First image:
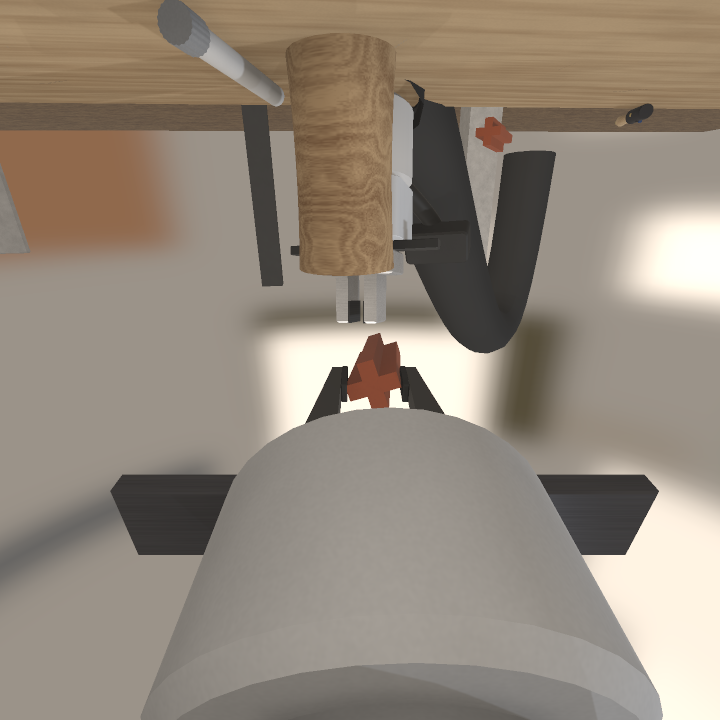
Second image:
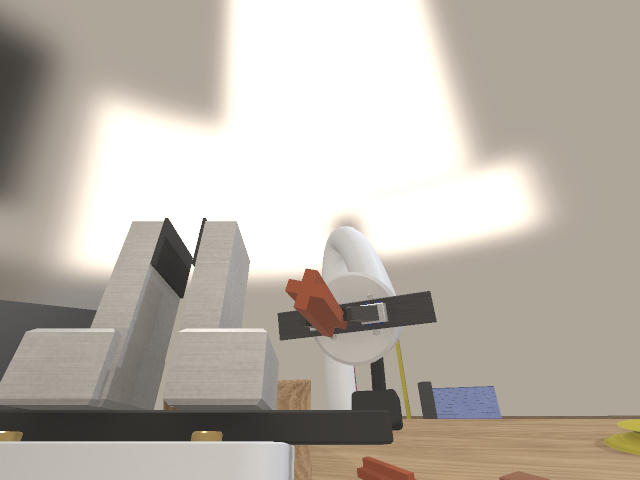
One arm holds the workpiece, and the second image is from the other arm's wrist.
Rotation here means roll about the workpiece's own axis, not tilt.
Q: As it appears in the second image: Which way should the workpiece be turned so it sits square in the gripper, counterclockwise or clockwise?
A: counterclockwise
